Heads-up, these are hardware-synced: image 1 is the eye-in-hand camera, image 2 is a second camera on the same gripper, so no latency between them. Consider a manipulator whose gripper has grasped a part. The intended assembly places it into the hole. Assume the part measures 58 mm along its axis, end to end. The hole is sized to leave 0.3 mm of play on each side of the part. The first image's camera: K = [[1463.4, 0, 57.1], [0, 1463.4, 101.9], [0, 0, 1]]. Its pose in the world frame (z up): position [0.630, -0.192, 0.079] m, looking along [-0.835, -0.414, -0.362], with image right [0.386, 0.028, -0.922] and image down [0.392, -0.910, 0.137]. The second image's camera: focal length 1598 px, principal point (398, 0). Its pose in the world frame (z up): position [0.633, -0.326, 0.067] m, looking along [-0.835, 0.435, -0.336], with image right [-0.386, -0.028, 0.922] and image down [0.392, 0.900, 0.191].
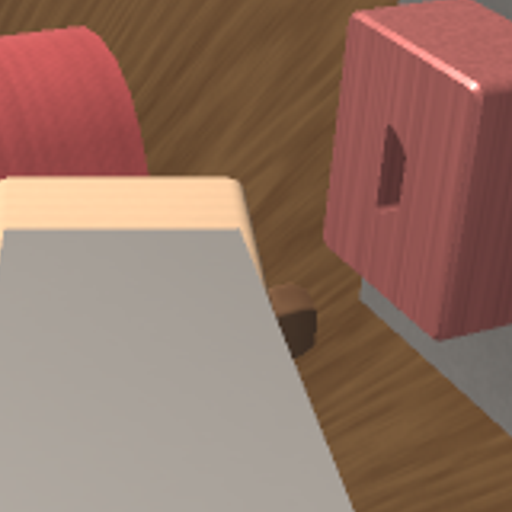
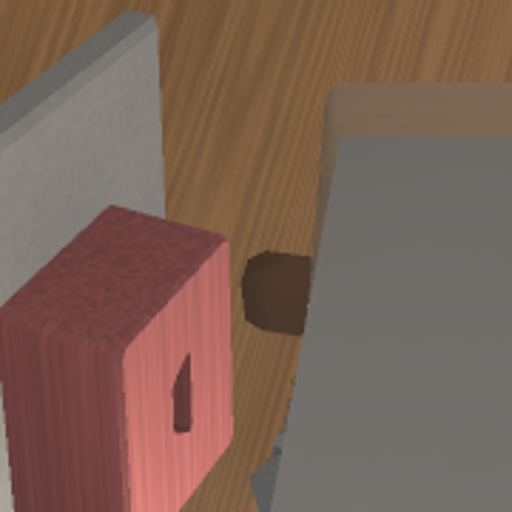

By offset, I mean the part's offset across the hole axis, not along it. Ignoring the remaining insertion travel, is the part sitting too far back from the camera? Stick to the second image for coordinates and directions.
No.
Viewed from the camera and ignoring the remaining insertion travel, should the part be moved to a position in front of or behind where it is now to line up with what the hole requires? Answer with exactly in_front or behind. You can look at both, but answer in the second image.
behind
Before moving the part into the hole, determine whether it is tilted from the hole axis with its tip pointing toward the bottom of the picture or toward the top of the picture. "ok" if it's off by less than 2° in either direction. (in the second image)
Down
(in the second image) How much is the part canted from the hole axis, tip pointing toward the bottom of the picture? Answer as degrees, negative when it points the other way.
6
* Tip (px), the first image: (310, 322)
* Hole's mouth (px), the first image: (391, 174)
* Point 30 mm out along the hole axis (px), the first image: (32, 240)
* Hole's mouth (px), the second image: (182, 400)
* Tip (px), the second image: (247, 295)
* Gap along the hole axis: 6.0 mm
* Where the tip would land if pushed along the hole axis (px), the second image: (176, 274)
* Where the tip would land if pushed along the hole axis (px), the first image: (374, 307)
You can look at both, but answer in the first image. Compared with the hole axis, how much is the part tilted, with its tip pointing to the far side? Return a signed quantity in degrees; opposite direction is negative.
-6
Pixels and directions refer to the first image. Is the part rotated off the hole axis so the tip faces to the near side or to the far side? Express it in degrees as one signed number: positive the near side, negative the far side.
6
